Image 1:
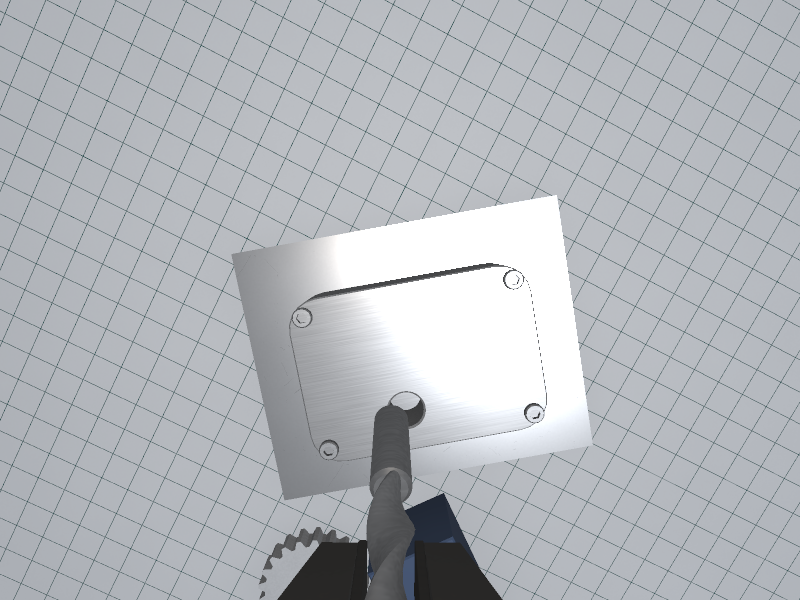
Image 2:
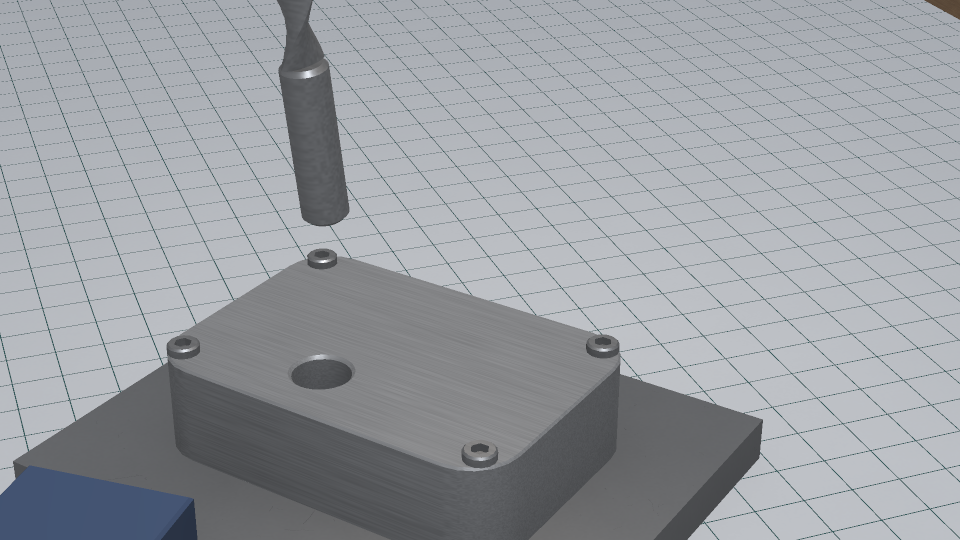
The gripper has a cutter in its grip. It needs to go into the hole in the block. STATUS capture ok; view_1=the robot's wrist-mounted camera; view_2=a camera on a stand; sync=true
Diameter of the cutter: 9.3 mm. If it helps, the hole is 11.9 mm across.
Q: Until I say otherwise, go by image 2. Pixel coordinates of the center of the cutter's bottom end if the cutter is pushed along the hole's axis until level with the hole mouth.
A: (331, 349)

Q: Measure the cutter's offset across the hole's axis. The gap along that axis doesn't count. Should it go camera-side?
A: Yes.

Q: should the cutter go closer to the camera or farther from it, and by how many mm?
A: closer to the camera, 8.5 mm

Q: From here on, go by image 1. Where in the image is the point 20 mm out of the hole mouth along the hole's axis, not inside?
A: (408, 432)

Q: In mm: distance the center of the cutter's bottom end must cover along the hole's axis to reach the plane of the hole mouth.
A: 29.5 mm

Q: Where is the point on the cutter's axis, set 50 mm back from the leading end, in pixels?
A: (390, 546)

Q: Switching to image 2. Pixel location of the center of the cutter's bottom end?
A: (326, 216)

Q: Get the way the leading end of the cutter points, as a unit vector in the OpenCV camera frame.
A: [0.08, 0.83, 0.54]

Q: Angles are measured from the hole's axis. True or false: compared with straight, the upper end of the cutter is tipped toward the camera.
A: True

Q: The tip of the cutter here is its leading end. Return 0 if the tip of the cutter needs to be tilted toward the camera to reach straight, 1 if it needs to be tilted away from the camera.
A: 0

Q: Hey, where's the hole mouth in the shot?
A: (321, 371)

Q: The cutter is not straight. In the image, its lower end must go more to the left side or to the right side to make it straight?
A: left

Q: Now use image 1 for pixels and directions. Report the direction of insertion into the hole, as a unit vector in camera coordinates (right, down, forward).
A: [-0.01, -0.11, 0.99]

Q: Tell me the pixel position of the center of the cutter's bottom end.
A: (391, 419)

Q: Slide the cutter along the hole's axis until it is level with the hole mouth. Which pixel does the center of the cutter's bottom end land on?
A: (391, 389)

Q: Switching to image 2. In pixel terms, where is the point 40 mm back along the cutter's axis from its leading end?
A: (297, 25)

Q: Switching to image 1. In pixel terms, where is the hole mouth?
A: (406, 410)

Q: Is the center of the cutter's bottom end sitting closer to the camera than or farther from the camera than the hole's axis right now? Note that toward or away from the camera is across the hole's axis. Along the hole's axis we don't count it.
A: Closer

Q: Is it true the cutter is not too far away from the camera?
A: Yes

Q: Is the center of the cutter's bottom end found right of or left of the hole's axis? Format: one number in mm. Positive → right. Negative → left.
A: -4.6
